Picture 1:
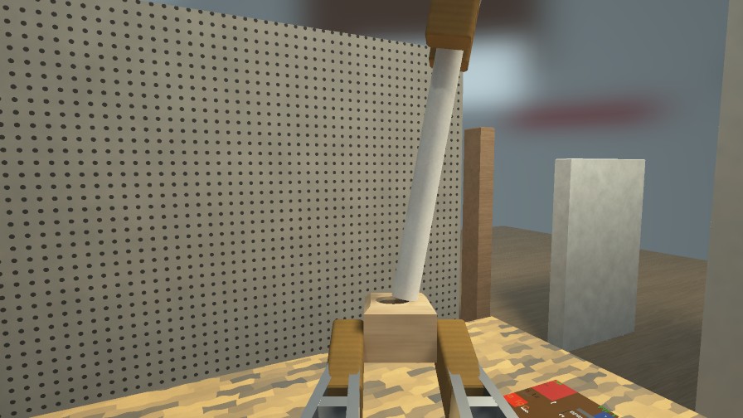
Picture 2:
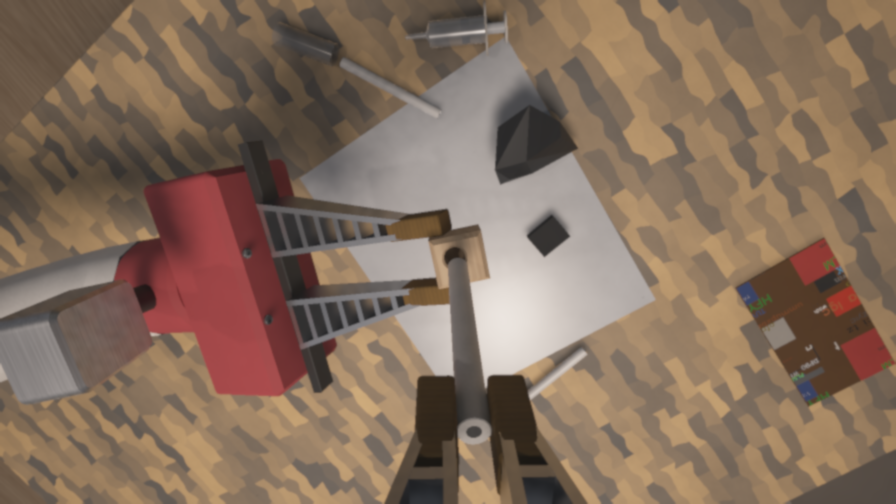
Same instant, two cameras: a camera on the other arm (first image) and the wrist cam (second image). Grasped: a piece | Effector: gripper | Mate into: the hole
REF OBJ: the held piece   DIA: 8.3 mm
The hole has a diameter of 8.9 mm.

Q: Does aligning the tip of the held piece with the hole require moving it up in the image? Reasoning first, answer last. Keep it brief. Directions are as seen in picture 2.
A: Tip at (457, 267), hole at (454, 258)
Gap along the axis ≈ 0.9 mm
Pushed straight in, it lands at (457, 266)
Its miss has a component of 8.7 px down in the image
Scale that way ≈ 2.35 px/mm
Offset = 8.7 / 2.35 = 3.7 mm
Answer: Yes
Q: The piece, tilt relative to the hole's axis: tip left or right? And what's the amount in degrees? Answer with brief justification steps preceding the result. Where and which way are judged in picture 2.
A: Tip at (457, 267)
50 mm back along its center line: (464, 336)
If it were straight, that would be at (464, 310)
The difference has a component of 0.7 px right
At about 3.23 px/mm, that's 0.7 / 3.23 = 0.2 mm
Its back end leans asin(0.2 / 50) = 0° that way
Answer: 0°
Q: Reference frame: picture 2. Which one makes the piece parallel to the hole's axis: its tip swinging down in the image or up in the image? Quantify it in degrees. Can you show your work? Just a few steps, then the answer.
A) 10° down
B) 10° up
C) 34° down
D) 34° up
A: Tip at (457, 267)
50 mm back along its center line: (464, 336)
If it were straight, that would be at (464, 310)
The difference has a component of 27.1 px down in the image
At about 3.03 px/mm, that's 27.1 / 3.03 = 8.9 mm
Its back end leans asin(8.9 / 50) = 10° that way, so its tip points up in the image
Answer: A
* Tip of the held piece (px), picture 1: (404, 296)
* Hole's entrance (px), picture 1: (392, 300)
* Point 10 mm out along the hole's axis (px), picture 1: (392, 268)
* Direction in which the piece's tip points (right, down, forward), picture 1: [-0.18, 0.98, 0.03]
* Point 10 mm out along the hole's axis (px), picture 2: (455, 264)
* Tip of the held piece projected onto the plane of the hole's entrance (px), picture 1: (404, 299)
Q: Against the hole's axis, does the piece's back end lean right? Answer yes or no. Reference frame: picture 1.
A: Yes
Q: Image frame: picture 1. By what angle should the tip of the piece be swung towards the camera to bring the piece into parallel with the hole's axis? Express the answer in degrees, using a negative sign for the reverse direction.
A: 1
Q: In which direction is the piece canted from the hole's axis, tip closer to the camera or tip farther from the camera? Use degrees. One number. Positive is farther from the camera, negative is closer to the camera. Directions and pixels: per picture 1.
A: 1
